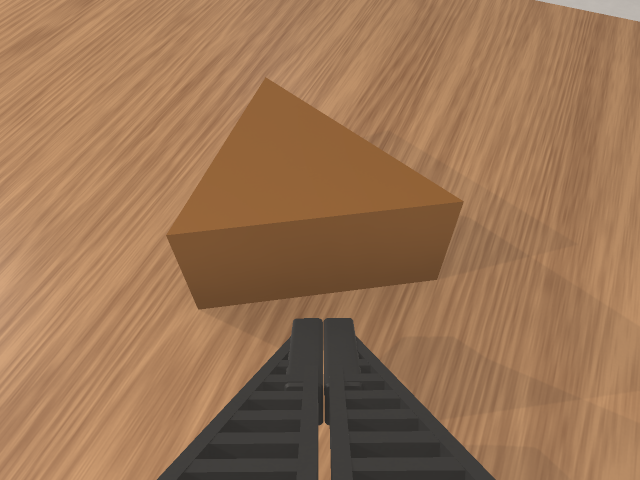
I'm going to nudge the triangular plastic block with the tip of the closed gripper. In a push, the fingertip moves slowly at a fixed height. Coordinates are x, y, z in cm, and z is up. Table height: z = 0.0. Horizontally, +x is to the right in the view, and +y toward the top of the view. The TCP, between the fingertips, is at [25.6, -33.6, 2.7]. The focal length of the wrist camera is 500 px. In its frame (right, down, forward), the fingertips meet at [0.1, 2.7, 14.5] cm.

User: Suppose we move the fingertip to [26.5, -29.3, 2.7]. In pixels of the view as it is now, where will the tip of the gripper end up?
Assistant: [349, 217]

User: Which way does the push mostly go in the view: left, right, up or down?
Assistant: up

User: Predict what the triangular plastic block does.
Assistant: It slides, and turns counterclockwise by about 15° (seen from above).

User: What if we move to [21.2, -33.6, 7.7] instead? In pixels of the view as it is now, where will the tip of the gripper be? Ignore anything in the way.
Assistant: [116, 230]
